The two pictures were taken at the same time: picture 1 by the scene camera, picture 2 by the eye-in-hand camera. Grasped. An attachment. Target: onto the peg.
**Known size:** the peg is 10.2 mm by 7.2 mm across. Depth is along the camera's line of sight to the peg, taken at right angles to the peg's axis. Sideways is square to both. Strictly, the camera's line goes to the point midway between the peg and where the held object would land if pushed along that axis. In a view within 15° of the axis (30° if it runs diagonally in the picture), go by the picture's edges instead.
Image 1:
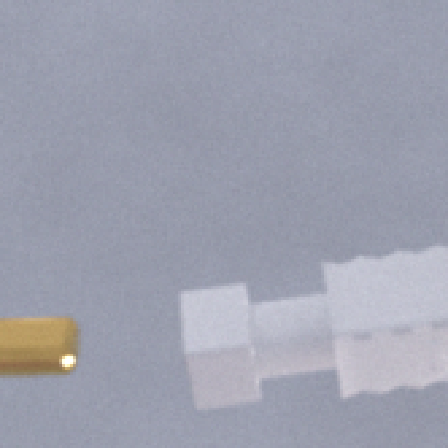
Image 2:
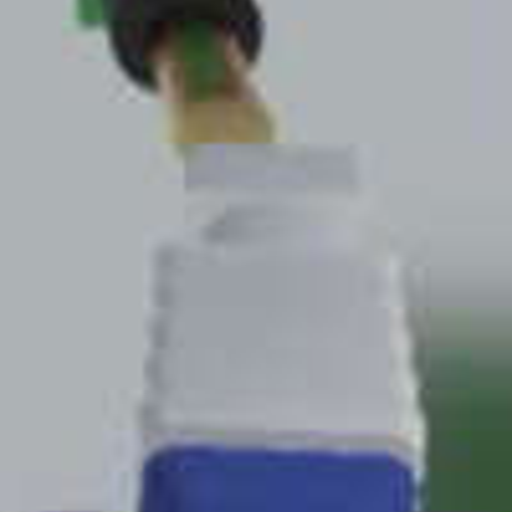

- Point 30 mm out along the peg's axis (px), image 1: (261, 341)
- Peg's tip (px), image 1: (76, 345)
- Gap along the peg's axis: 18 mm
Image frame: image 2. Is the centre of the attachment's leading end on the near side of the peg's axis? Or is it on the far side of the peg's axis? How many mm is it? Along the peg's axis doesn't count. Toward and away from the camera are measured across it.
Far side, 1 mm
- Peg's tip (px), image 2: (225, 138)
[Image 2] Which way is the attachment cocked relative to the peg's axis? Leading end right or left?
Right
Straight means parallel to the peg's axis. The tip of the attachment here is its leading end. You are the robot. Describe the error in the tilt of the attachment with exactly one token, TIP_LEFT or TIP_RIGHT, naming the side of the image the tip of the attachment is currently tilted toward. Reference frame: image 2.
TIP_RIGHT
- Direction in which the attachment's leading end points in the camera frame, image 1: [-0.99, 0.15, 0.06]
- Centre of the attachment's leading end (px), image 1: (187, 351)
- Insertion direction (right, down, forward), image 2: [-0.06, -0.32, 0.95]
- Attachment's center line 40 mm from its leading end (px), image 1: (437, 314)
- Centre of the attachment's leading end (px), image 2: (271, 207)
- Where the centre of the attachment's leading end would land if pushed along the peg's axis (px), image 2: (244, 140)
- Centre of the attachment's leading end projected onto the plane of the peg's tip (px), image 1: (74, 353)
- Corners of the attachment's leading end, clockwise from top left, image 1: (179, 290), (191, 347), (195, 412), (183, 355)
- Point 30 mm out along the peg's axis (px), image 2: (268, 256)
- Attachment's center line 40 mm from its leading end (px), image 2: (275, 434)
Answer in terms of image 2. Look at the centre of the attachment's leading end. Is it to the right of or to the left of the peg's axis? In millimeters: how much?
Right, 2 mm
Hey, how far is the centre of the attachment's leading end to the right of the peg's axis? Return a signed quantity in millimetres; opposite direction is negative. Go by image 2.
2
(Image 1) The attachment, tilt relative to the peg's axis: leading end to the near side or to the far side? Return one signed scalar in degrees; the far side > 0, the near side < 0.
-4
